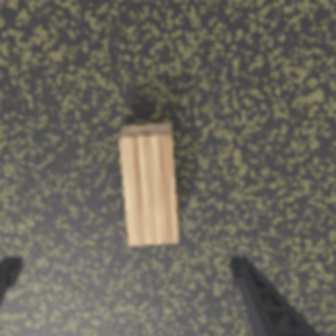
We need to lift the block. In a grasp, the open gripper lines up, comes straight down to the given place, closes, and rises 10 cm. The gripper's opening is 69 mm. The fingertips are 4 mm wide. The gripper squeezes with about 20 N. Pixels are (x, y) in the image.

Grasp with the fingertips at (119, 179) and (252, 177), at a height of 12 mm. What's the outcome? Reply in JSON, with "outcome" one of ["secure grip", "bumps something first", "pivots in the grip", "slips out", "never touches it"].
{"outcome": "secure grip"}
